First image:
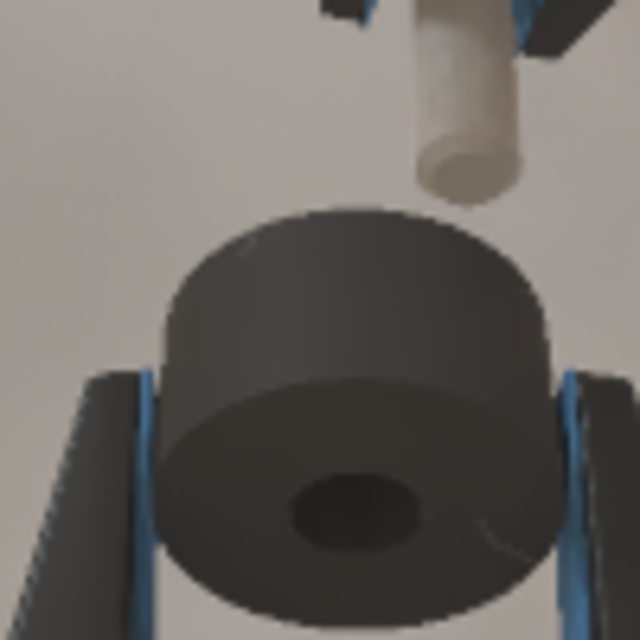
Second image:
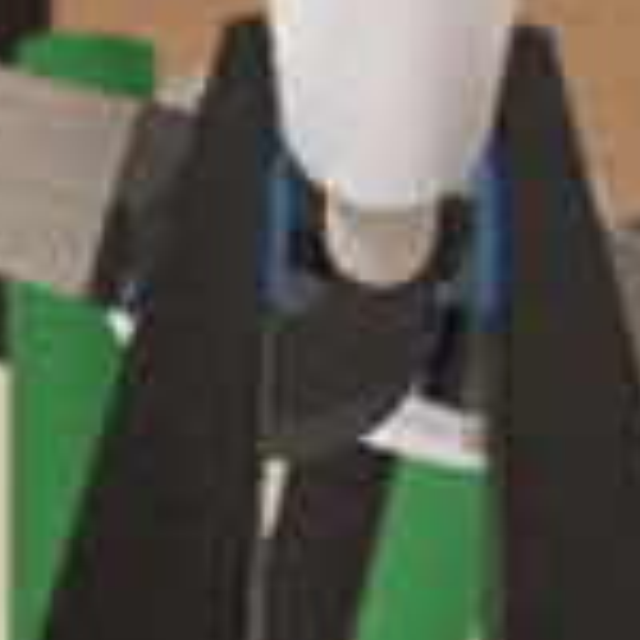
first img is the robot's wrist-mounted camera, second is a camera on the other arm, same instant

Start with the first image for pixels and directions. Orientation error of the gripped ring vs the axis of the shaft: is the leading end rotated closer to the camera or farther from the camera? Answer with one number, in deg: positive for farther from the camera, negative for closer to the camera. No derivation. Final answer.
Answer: 3
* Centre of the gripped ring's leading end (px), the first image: (354, 342)
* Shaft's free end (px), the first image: (469, 180)
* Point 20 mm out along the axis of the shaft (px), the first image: (479, 424)
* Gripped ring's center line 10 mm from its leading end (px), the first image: (356, 472)
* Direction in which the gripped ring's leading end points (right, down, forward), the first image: [0.05, -0.71, 0.70]
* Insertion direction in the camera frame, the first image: [0.07, -0.74, 0.67]
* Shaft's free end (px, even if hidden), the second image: (379, 237)
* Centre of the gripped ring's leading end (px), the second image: (282, 265)
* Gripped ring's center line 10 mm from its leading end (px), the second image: (287, 303)
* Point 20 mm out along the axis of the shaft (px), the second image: (376, 308)
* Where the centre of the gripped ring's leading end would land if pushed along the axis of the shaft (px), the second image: (275, 211)
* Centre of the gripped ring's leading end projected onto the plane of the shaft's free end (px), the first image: (356, 176)
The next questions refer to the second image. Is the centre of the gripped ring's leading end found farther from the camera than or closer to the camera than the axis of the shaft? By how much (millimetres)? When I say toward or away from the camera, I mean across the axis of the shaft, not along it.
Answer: Farther, 2.1 mm
